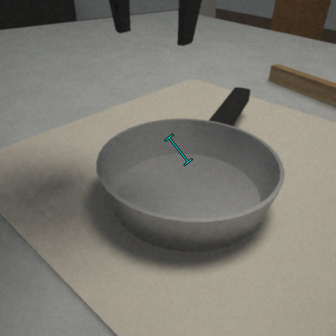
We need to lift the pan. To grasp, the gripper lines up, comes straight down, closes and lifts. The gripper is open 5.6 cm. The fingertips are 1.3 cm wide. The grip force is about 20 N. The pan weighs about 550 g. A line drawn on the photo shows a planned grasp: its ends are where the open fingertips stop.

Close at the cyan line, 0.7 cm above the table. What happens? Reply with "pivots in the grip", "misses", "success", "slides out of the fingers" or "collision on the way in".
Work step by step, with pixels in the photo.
Open fingertips: (168, 137) and (188, 162)
Way in: clear.
The fingers overlap it by 3.4 cm from their tips.
Width at the pads: 1.5 cm
Once gripped, the pads press on it about 20° from head-on.
Weight: about 550 g
Center of mass: (191, 178), 6.6 cm horizontally from the middle of where it's gripped
That's more twist than the pads can resist.
Answer: pivots in the grip
